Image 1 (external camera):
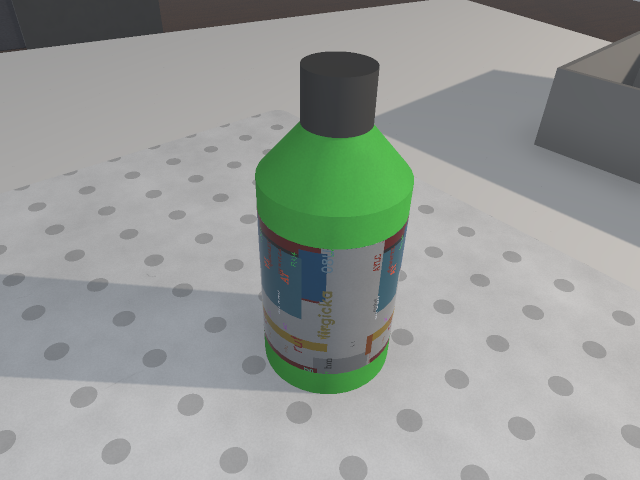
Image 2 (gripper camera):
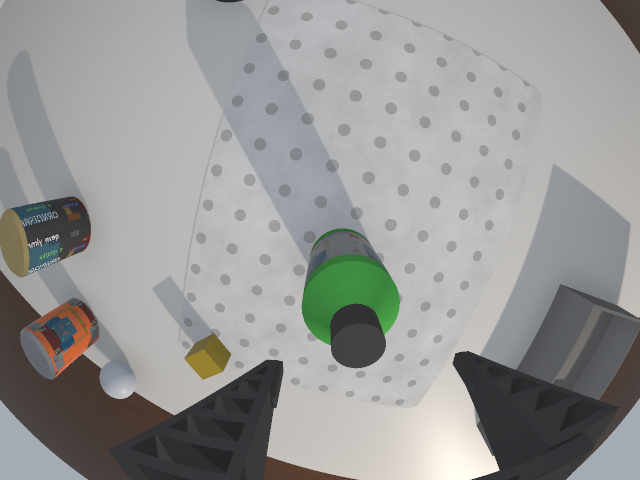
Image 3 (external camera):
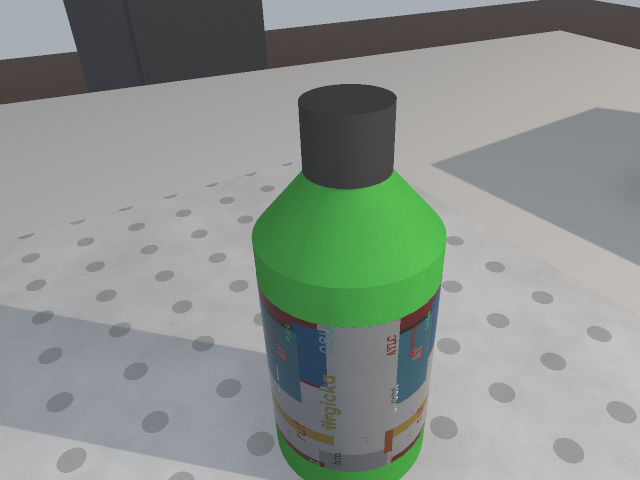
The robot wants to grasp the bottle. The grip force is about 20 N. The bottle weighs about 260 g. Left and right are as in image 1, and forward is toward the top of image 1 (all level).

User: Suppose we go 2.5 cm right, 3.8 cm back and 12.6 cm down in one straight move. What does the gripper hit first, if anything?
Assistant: The bottle
